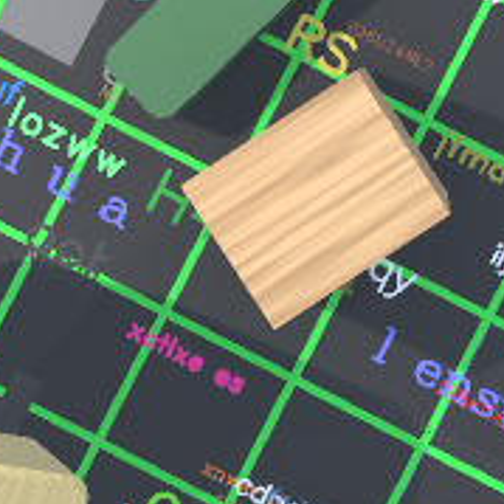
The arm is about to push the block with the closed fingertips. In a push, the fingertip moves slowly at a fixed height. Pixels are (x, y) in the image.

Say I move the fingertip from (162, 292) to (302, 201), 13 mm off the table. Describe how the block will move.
It slides along with almost no turn.
